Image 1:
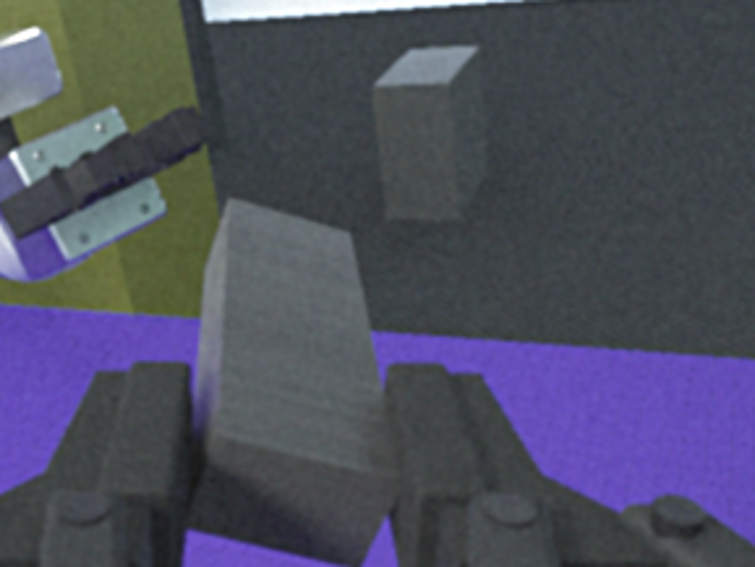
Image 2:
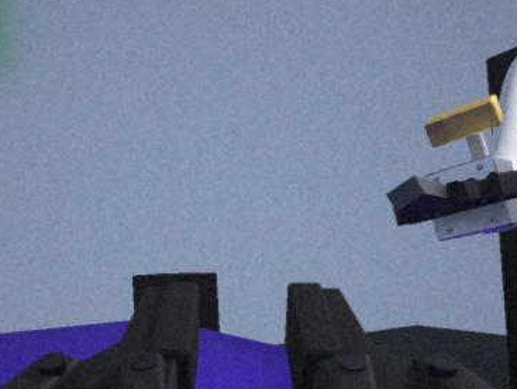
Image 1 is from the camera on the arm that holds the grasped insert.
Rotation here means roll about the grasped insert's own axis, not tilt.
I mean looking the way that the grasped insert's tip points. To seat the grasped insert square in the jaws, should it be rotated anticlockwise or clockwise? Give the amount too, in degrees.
anticlockwise, 18°

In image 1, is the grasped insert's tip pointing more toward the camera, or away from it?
away

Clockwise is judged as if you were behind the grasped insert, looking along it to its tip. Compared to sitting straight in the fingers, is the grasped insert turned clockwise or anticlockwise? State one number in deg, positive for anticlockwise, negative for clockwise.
-18
